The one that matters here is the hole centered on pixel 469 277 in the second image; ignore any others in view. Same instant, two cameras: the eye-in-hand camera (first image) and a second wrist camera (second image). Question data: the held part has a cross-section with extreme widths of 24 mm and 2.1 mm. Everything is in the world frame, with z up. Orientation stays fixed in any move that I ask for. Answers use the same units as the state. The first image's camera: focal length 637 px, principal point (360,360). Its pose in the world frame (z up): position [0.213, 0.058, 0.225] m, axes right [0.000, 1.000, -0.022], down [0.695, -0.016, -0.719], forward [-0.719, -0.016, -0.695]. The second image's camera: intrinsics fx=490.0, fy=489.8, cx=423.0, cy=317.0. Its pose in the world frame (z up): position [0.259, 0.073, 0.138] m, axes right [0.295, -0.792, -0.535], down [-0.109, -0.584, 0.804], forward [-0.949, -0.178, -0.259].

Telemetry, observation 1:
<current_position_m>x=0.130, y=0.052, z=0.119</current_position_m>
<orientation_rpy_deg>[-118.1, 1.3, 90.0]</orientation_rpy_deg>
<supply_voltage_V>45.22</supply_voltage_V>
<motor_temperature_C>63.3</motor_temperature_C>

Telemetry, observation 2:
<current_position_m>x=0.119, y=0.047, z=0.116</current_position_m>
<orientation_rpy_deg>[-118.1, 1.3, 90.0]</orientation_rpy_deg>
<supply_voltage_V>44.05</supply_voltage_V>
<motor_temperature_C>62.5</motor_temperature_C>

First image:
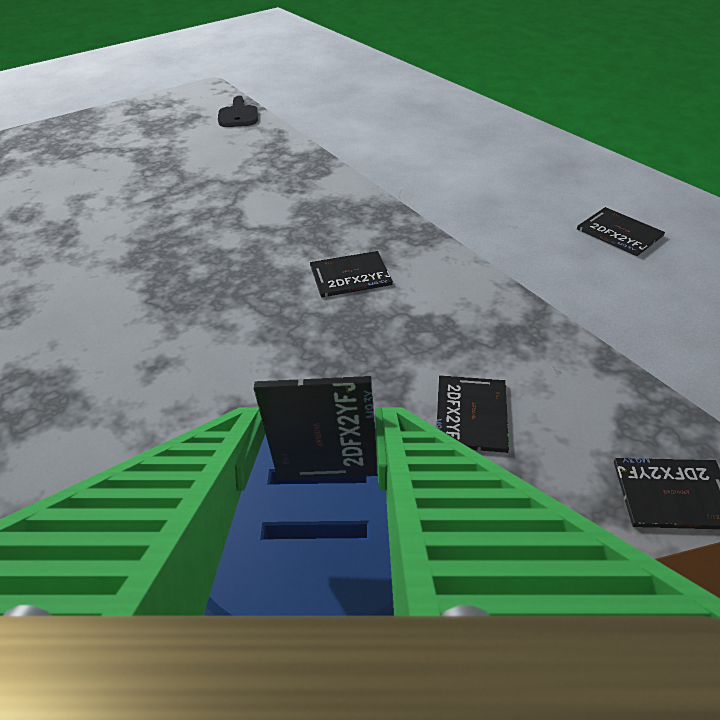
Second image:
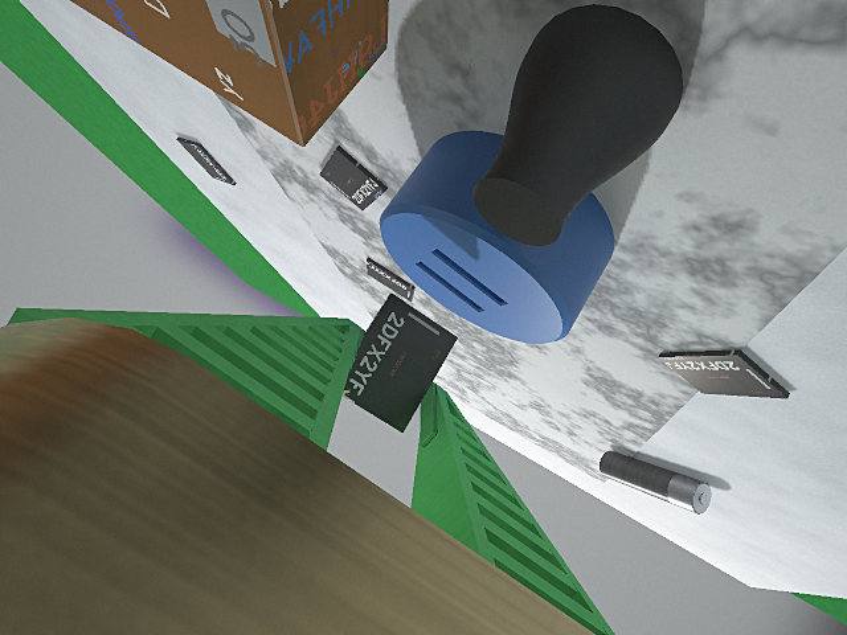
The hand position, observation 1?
x=0.130, y=0.052, z=0.119
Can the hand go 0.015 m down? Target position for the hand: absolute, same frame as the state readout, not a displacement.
x=0.119, y=0.047, z=0.101
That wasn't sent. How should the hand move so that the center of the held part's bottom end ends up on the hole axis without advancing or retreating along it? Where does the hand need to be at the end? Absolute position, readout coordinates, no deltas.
x=0.124, y=0.043, z=0.116
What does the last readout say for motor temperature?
62.5 C
